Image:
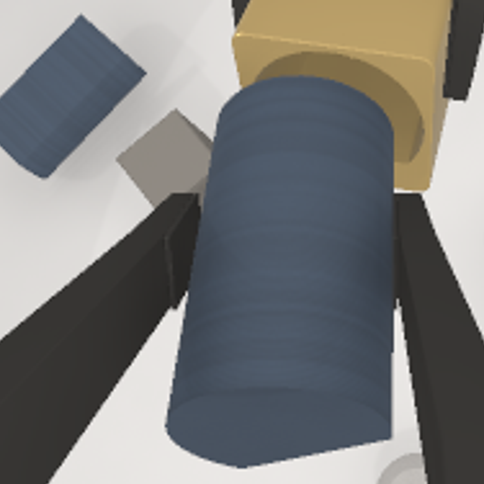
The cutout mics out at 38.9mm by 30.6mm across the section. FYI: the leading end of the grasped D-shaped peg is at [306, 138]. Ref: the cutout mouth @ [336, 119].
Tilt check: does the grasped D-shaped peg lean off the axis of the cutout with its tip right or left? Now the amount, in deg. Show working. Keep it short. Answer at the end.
Tip at [306, 138]
50 mm back along its center line: [288, 344]
If it were straight, that would be at [235, 336]
The difference has a component of 52.7 px right
At about 5.48 px/mm, that's 52.7 / 5.48 = 9.6 mm
Its tail end leans asin(9.6 / 50) = 11° that way, so its tip points left
Answer: Left, 11°

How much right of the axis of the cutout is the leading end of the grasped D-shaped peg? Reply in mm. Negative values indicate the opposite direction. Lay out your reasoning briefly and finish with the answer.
Tip at [306, 138], cutout at [336, 119]
Gap along the axis ≈ 3.9 mm
Pushed straight in, it lands at [310, 125]
Its miss has a component of 22.7 px left
Scale that way ≈ 4.59 px/mm
Offset = 22.7 / 4.59 = 4.9 mm
Answer: -4.9

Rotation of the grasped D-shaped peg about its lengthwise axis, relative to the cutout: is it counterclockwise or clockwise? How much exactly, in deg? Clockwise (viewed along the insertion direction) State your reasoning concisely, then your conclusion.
Across its tip, its midline runs from [234, 163] to [383, 111]
Matched to the cutout, that would run from [218, 138] to [393, 138]
So it's rolled about 27° counterclockwise
Answer: Counterclockwise, 27°

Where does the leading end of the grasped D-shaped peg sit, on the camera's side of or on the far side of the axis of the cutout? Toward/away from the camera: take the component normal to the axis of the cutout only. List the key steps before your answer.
Tip at [306, 138], cutout at [336, 119]
Gap along the axis ≈ 3.9 mm
Pushed straight in, it lands at [310, 125]
Its miss has a component of 14.3 px away from the camera
Scale that way ≈ 2.99 px/mm
Offset = 14.3 / 2.99 = 4.8 mm
Answer: Far side
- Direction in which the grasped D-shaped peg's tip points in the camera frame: [-0.01, -0.81, 0.59]
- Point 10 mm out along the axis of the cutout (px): [325, 153]
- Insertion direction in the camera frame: [0.18, -0.77, 0.61]
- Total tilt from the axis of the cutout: 11°
